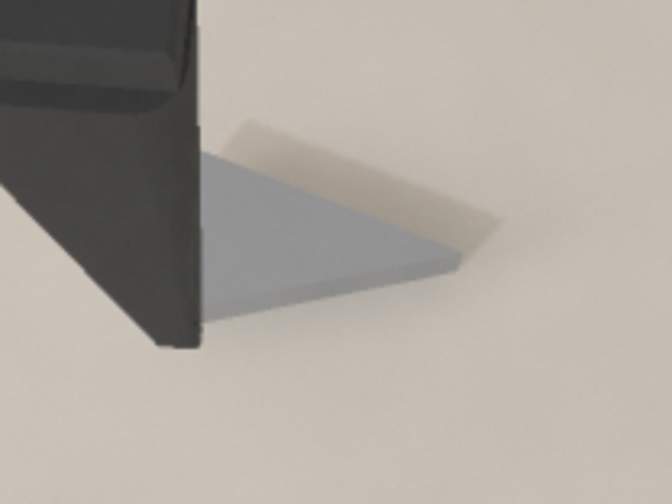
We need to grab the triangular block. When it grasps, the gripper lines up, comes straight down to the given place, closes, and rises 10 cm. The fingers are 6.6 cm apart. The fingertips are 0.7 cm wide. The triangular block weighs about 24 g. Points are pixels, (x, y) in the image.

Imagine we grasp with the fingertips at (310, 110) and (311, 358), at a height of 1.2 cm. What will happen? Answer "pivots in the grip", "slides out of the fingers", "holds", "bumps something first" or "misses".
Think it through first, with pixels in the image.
Way in: clear.
The fingers overlap it by 0.6 cm from their tips.
They meet a corner or a slope.
That's too steep for friction to hold.
Answer: slides out of the fingers
